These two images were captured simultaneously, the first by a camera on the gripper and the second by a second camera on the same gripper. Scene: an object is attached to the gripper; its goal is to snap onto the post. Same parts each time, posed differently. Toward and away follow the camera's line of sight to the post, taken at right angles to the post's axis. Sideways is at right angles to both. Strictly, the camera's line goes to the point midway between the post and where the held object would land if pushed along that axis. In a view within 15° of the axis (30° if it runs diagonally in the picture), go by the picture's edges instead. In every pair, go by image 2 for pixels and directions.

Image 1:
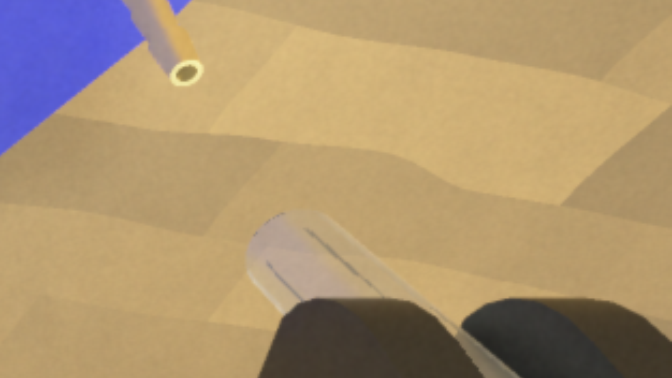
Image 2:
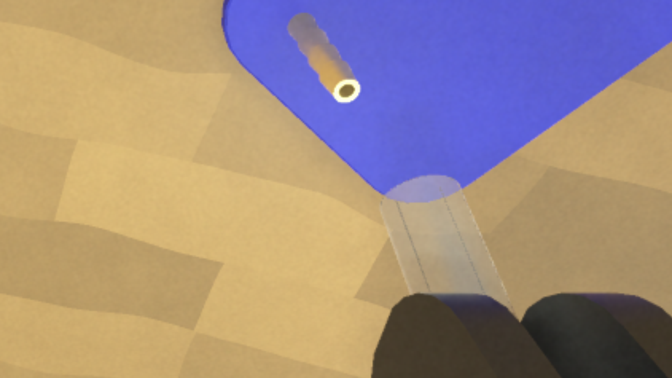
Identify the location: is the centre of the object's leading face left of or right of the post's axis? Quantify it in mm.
Left, 0.1 mm
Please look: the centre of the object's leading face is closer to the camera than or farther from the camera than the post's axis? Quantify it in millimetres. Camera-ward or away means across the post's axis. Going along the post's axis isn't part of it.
Farther, 0.1 mm

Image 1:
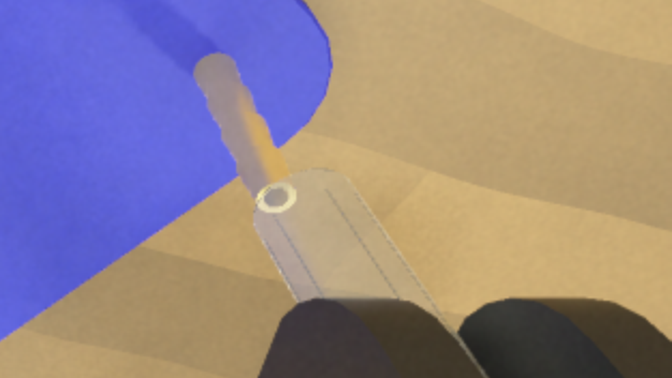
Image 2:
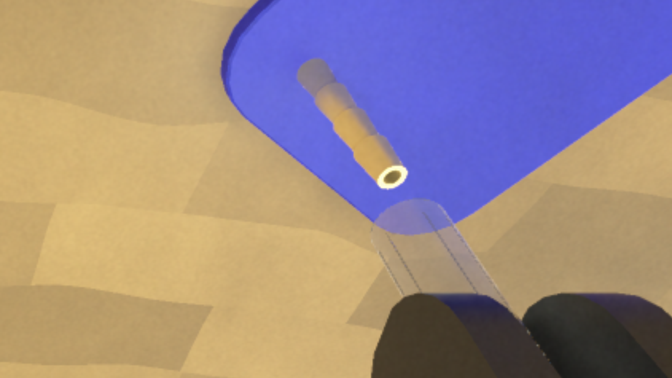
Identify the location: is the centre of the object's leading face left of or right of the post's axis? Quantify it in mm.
Left, 1.8 mm
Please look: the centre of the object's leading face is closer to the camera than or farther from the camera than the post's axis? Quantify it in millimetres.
Farther, 2.1 mm

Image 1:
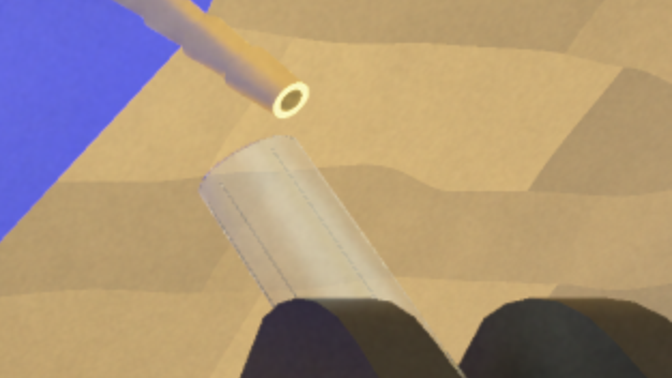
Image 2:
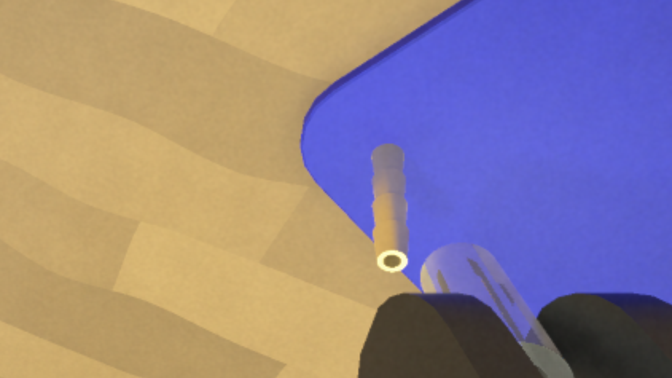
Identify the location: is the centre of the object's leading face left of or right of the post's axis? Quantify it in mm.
Right, 6.8 mm
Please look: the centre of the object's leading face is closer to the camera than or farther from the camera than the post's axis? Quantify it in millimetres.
Closer, 0.2 mm

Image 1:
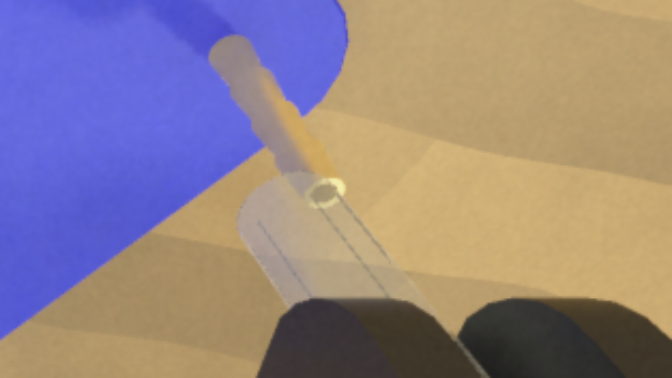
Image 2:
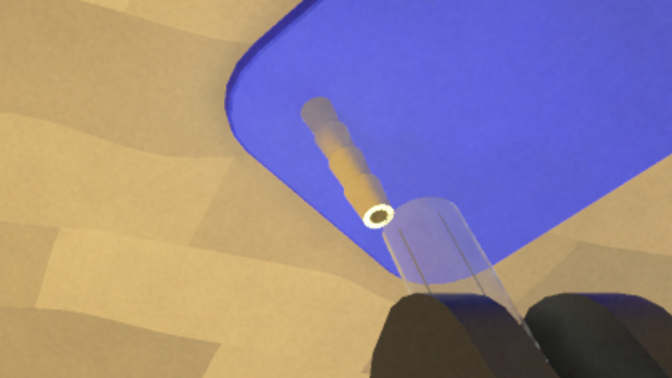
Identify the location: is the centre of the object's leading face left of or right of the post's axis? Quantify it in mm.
Right, 3.2 mm
